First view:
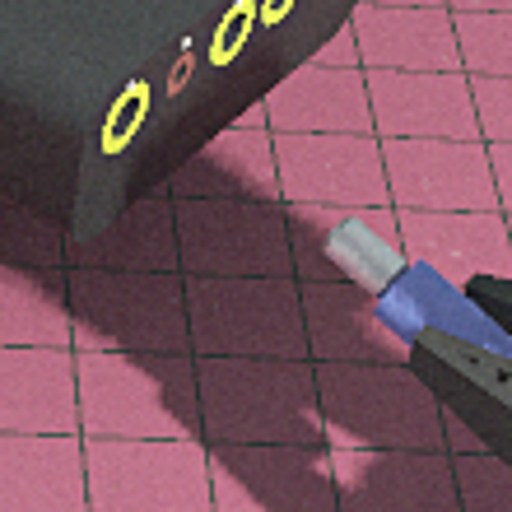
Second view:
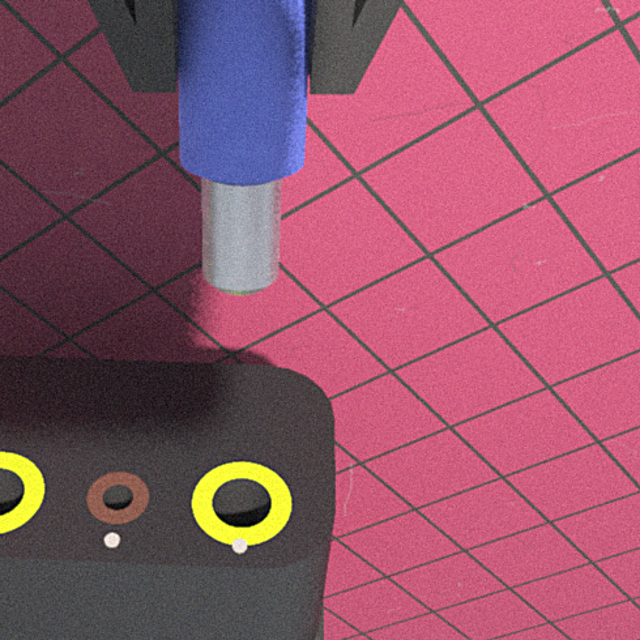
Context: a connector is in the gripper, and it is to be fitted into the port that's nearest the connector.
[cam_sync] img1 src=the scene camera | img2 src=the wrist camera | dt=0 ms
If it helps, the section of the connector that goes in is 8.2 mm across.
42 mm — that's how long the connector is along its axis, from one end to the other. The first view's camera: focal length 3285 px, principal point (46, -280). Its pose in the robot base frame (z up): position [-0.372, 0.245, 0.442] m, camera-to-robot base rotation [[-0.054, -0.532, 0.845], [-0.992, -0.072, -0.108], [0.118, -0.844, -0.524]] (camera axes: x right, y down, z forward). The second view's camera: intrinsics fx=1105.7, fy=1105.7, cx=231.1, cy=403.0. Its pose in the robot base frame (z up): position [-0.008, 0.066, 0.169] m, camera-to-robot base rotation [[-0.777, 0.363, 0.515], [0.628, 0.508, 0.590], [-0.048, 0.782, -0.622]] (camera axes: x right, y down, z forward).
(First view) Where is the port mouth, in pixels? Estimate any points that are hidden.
(125, 117)

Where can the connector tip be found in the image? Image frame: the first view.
(334, 229)

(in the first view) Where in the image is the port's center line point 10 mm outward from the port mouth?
(172, 143)

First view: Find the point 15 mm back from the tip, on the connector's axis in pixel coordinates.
(401, 289)

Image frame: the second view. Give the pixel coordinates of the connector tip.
(240, 283)

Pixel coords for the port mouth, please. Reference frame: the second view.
(241, 502)

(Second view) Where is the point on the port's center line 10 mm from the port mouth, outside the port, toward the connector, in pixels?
(242, 460)

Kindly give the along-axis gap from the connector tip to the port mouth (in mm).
43.0

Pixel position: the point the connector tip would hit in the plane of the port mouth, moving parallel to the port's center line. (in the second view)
(237, 502)

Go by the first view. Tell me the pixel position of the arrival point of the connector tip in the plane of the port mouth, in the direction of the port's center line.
(127, 116)

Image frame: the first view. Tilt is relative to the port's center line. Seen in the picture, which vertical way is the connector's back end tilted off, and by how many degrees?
Down, 13°

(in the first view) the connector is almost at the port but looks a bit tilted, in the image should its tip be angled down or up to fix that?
its tip should be angled down.

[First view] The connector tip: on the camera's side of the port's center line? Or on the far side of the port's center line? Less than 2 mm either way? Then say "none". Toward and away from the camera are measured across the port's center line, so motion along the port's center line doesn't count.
none

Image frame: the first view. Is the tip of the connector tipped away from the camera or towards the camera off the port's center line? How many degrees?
13° towards

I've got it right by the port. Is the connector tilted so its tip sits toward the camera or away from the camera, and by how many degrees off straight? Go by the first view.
Tip toward the camera, 13°

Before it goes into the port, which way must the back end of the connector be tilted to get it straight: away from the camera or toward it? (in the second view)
The back end must be tilted 18° toward the camera.

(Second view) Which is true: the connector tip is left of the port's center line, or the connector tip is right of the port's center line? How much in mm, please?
0.6 mm left

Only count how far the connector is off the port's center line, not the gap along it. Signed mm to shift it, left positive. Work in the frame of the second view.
-0.6 mm
